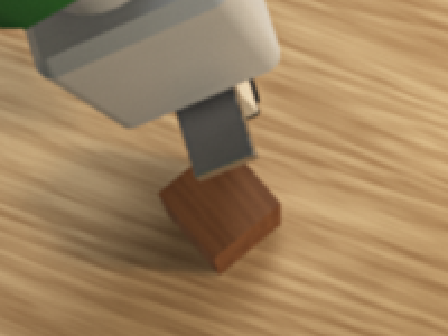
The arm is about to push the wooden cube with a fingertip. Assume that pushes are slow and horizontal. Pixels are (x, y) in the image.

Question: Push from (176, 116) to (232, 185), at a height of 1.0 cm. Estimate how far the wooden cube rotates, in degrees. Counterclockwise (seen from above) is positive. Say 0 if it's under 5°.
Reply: -26
